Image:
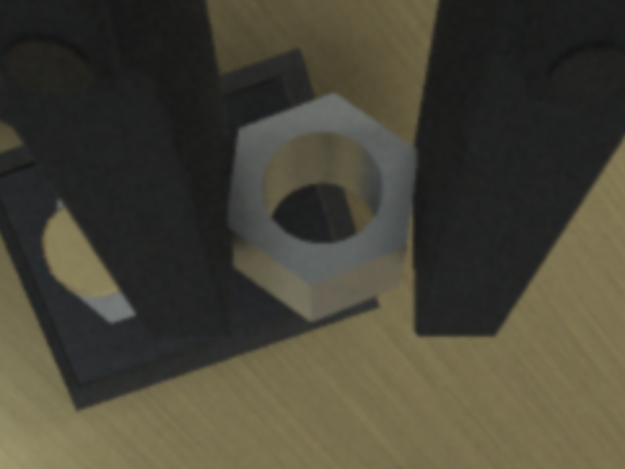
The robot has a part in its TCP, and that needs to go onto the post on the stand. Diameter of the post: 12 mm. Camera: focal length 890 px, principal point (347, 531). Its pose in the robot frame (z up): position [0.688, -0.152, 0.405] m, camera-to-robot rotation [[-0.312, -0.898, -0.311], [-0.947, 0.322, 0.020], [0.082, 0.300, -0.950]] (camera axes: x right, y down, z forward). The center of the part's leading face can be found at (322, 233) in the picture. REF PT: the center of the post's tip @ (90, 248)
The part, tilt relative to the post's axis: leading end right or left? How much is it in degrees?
3° right
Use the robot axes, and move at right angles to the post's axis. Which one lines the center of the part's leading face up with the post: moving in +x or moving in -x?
+x
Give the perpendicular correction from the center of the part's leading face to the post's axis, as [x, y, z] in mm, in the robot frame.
[7.4, 27.5, 0.0]
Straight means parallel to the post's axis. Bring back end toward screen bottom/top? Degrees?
Toward screen bottom, 26°
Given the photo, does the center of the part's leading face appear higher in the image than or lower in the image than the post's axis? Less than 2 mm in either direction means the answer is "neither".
neither
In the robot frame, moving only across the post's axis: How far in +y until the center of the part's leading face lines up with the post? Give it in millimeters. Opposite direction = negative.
27.5
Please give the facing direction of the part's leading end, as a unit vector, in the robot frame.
[-0.44, 0.09, -0.89]
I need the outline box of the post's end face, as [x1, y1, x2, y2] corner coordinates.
[42, 198, 137, 295]
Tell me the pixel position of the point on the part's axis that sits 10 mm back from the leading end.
(322, 188)
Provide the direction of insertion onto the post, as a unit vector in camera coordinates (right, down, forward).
[-0.08, -0.30, 0.95]
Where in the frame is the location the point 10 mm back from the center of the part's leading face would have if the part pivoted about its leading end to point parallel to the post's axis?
(327, 232)
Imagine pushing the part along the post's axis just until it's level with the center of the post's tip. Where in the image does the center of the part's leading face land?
(319, 234)
